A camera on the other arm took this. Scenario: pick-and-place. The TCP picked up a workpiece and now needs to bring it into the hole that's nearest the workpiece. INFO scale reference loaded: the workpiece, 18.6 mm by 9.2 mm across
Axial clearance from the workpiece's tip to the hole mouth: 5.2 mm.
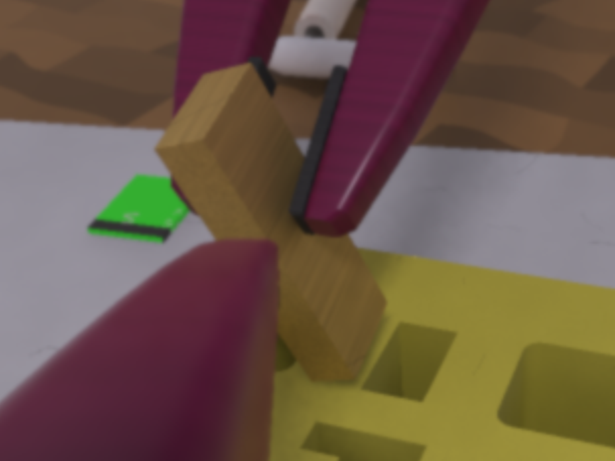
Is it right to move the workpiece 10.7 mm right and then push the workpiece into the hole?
Not yet. Tilt the workpiece's rear end 21° right and 4° to the far side, pivoting on its tip. Then make that move, and slide it straight in.
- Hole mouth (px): (410, 360)
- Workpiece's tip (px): (350, 341)
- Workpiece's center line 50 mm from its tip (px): (210, 116)
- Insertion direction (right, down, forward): [0.06, 0.77, 0.63]
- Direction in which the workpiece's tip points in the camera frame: [0.42, 0.66, 0.62]
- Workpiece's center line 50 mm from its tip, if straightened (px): (329, 78)
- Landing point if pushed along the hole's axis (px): (352, 364)
